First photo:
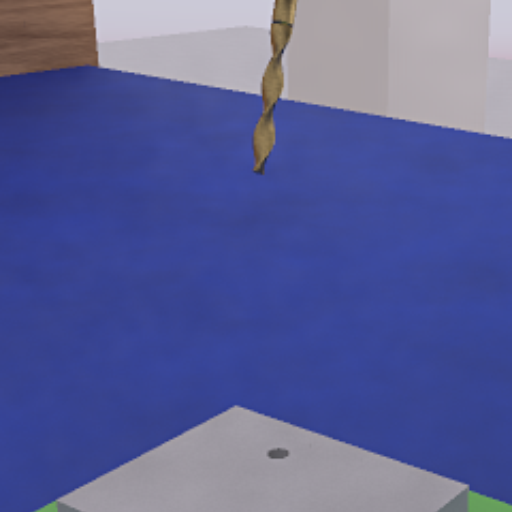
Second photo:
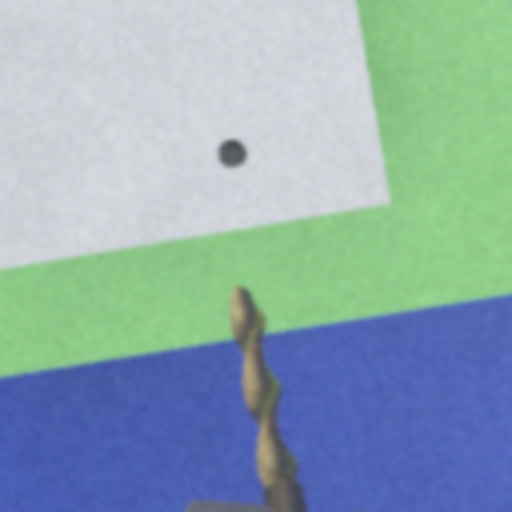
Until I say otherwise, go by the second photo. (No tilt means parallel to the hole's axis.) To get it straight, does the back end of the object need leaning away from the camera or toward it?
Toward the camera
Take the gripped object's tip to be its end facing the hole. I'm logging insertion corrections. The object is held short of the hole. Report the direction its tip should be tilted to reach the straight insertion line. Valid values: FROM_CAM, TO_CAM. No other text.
FROM_CAM
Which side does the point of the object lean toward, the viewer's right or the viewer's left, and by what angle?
The viewer's left, 11°
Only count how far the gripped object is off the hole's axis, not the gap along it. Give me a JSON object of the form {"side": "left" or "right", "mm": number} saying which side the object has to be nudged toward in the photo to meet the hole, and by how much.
{"side": "left", "mm": 3.7}
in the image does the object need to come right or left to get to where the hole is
left
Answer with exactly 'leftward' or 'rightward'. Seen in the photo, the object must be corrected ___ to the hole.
leftward
